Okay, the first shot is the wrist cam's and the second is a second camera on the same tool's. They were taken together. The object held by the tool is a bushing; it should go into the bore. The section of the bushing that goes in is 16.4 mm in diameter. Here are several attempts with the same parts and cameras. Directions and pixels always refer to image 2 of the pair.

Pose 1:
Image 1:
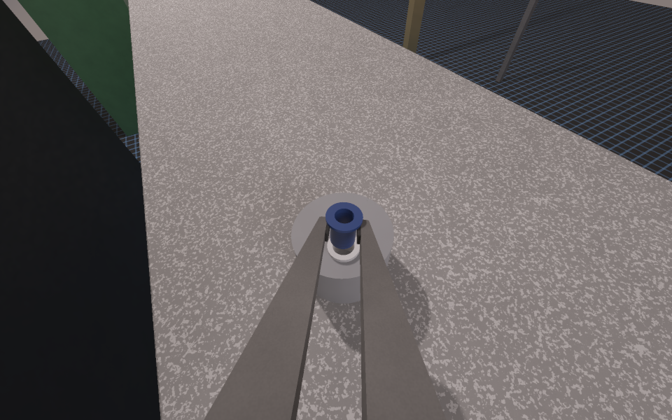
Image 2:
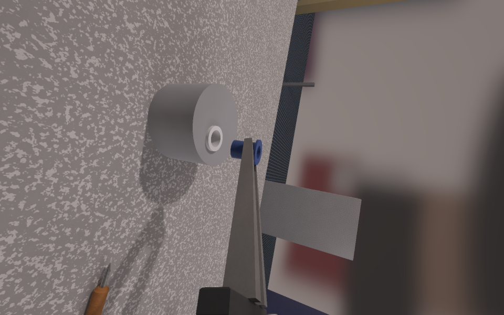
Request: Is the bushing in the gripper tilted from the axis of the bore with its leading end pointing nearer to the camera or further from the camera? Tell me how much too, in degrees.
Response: 5° nearer
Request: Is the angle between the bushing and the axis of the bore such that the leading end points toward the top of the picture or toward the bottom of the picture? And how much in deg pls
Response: 0°
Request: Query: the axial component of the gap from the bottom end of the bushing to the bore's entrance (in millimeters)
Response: 23.9

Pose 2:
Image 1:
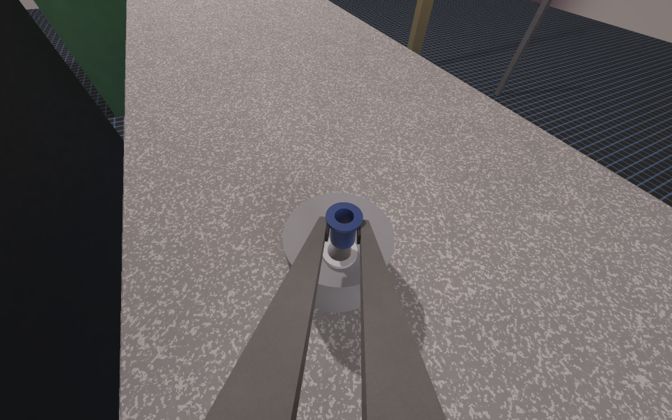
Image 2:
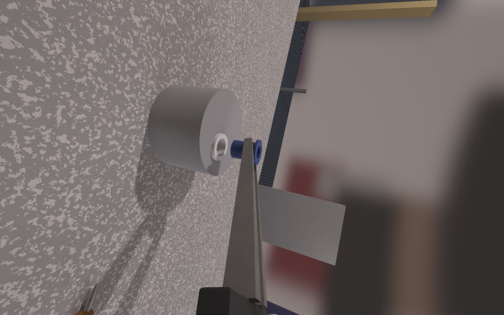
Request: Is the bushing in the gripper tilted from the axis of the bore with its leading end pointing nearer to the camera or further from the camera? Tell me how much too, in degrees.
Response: 1° nearer
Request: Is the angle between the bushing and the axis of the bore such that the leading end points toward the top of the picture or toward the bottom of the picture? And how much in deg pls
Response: 3° down
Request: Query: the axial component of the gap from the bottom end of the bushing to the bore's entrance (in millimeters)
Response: 11.6

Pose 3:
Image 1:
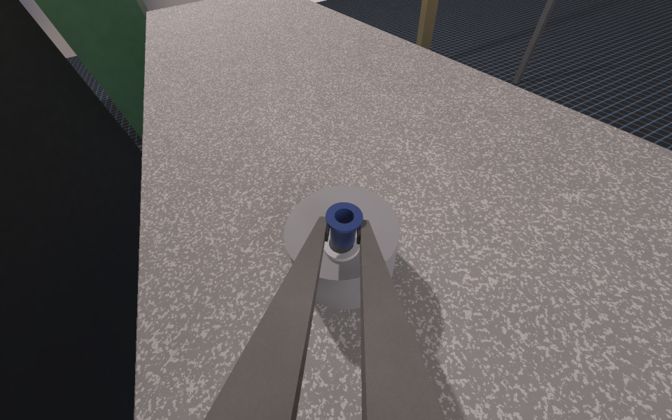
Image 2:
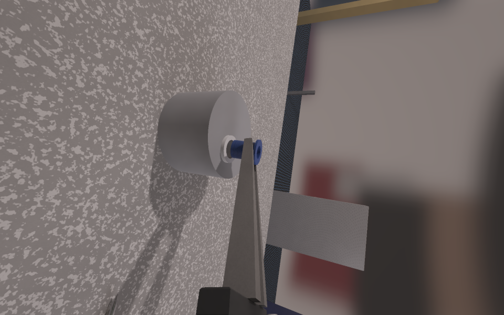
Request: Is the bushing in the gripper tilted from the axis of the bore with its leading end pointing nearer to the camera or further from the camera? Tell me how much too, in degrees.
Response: 6° nearer
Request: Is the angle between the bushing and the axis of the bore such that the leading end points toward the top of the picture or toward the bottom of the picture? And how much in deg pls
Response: 3° up
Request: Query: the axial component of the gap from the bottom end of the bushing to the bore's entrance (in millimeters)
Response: 2.3

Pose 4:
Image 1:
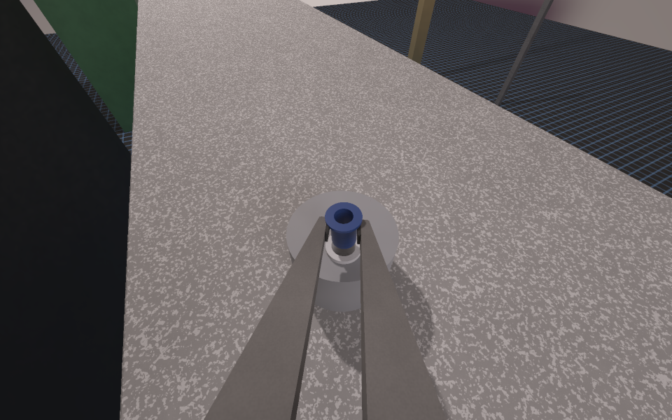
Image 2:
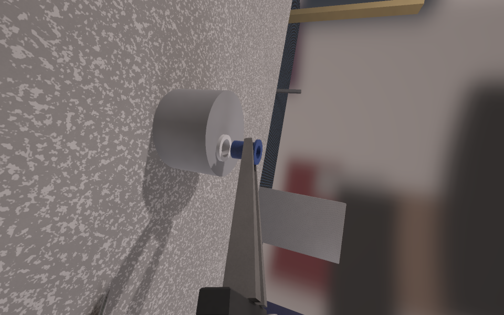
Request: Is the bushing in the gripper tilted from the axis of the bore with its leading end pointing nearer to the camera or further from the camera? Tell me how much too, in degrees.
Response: 2° further
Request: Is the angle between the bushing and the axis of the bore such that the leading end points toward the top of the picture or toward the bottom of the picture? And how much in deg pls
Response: 1° down
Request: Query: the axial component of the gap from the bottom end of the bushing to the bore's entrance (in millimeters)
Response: 8.5

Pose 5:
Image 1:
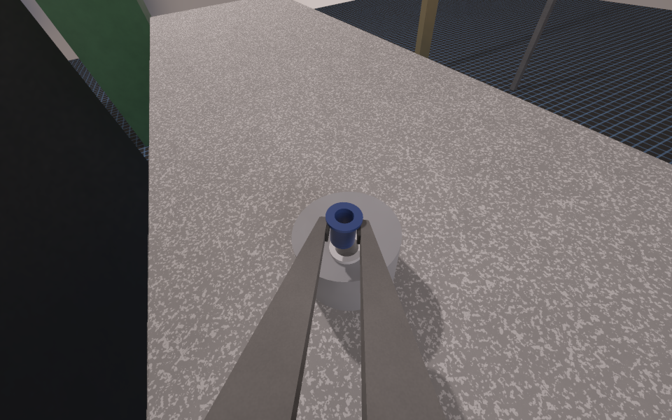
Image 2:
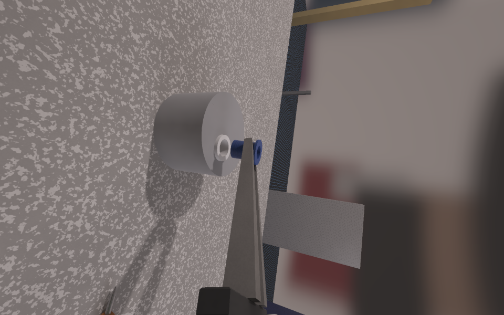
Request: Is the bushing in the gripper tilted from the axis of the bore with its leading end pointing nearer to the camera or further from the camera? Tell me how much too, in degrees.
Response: 5° nearer
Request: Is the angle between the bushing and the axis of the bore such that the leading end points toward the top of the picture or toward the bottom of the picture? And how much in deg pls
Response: 3° up
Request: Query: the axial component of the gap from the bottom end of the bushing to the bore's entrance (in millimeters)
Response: 11.7

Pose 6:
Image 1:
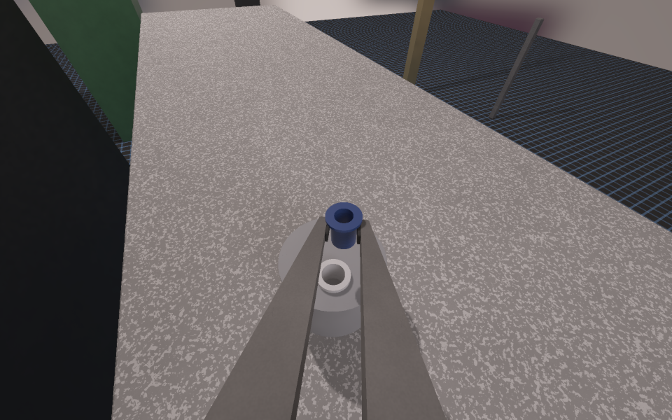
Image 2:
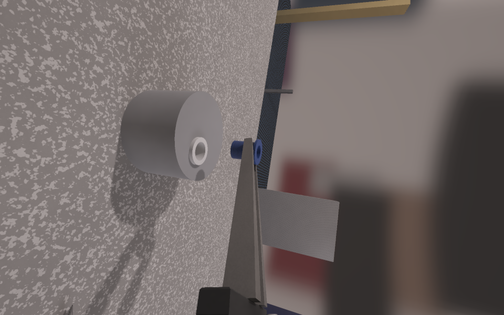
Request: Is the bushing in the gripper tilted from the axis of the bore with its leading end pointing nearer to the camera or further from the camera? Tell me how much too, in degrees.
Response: 2° further
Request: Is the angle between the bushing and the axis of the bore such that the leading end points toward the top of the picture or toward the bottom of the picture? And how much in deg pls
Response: 0°
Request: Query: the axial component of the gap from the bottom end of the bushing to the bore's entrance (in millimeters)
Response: 27.1
